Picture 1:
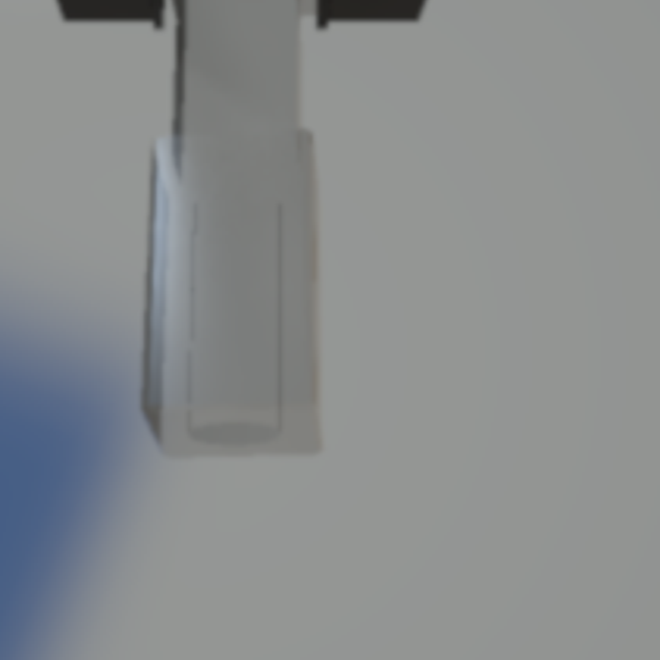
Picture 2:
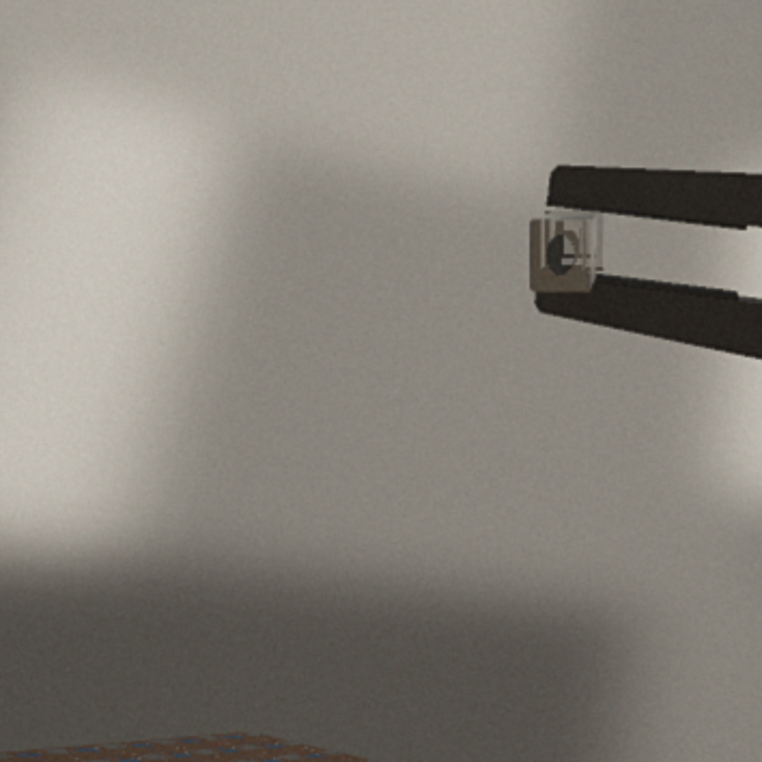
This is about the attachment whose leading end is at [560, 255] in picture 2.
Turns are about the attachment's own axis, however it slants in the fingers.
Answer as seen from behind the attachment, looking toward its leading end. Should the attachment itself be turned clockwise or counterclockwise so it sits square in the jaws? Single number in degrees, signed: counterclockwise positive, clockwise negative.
6.8
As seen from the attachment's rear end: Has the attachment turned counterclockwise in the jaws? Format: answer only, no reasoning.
no
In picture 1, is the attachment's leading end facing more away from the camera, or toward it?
toward
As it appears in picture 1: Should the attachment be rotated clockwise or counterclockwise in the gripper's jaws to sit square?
clockwise
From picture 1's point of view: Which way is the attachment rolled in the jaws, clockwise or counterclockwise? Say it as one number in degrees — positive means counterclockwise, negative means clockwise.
6.8
